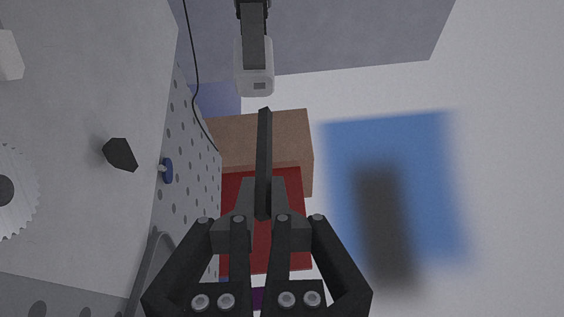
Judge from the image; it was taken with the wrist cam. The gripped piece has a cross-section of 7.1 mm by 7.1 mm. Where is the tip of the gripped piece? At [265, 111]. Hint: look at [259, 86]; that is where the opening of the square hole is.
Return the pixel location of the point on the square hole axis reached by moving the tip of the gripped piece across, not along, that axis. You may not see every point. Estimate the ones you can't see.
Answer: [260, 108]
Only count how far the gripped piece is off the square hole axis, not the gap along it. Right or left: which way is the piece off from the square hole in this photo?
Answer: It's off to the right.
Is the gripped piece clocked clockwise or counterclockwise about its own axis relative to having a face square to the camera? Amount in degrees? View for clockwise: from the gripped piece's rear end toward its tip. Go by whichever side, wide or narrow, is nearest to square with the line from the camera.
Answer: Unclear from this view: somewhere between 2 degrees counterclockwise and 42 degrees counterclockwise. A closer look or another angle would help.
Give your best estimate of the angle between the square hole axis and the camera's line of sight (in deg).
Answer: 57 degrees
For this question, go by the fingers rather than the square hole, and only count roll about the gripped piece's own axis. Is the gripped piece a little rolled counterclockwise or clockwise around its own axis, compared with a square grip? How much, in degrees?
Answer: Hard to tell from this view: somewhere between 8 degrees clockwise and 33 degrees counterclockwise. I'd look again from closer, or from another side.
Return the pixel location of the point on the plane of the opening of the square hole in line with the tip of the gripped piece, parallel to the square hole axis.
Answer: [264, 89]
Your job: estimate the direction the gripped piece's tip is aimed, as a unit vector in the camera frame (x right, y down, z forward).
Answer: [-0.02, -0.76, 0.65]
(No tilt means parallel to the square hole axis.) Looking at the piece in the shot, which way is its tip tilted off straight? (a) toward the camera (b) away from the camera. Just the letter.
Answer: b
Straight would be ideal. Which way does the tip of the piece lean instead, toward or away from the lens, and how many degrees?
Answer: Away from the lens, 21°
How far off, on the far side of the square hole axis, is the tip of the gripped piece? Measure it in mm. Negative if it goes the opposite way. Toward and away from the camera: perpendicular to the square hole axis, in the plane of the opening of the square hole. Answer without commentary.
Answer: 4.8
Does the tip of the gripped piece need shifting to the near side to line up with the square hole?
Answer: Yes
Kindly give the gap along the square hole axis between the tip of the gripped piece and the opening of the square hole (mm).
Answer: 16.8 mm
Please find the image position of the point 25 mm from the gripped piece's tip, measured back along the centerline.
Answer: [264, 137]
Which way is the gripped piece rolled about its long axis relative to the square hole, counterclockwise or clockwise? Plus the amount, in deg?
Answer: Hard to tell from this view: somewhere between 2 degrees counterclockwise and 42 degrees counterclockwise. A closer look or another angle would help.
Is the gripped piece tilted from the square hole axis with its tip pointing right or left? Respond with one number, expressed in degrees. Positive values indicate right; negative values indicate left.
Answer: 3
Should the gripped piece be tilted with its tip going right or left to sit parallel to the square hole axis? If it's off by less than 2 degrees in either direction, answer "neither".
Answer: Left
